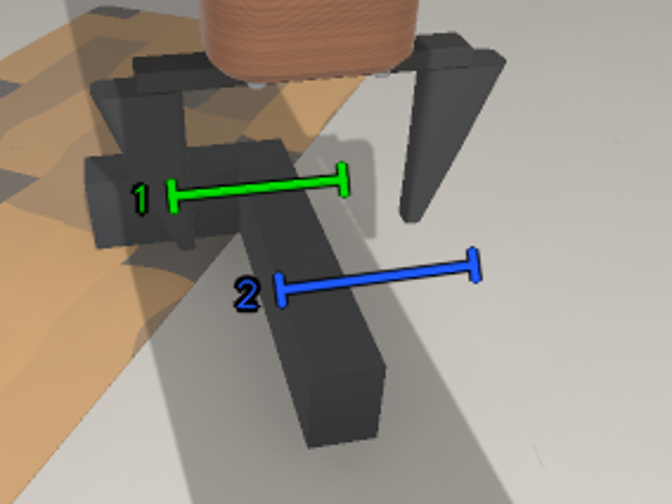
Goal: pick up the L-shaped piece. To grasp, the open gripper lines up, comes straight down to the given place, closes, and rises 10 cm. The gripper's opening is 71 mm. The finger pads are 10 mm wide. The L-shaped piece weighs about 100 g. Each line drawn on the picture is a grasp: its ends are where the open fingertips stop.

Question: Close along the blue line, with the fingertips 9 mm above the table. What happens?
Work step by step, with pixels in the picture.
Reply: Open fingertips: [280, 290] and [474, 265]
Way in: a finger hits the L-shaped piece at [282, 247].
Answer: A finger hits the L-shaped piece on the way in.
